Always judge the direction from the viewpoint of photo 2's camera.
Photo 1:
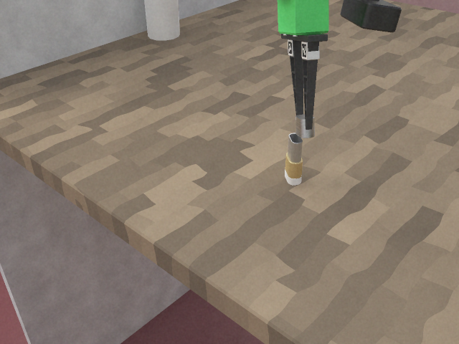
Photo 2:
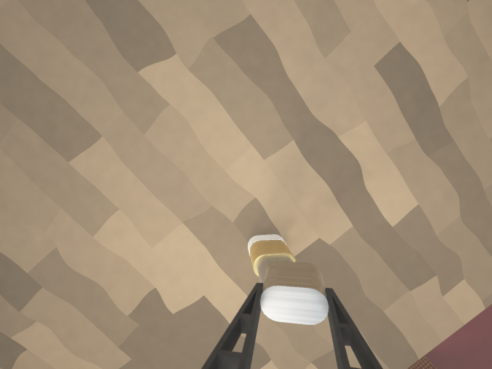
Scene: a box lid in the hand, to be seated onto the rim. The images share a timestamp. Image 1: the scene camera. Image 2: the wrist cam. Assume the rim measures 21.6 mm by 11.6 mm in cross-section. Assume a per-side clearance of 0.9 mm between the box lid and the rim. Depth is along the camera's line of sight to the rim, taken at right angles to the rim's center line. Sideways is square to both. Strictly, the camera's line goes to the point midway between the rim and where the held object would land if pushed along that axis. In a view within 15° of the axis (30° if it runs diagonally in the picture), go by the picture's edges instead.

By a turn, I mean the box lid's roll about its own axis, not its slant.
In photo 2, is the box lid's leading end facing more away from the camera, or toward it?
away
